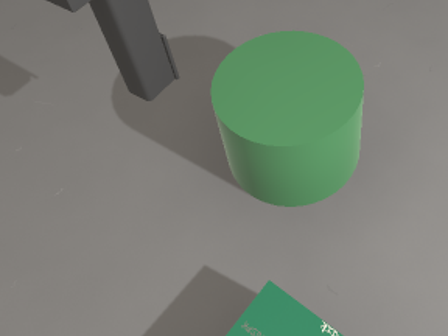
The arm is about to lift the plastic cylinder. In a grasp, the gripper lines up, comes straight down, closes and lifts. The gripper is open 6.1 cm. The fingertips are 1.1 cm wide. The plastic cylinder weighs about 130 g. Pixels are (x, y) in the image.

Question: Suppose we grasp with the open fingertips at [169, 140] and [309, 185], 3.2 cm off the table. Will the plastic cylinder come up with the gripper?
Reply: No
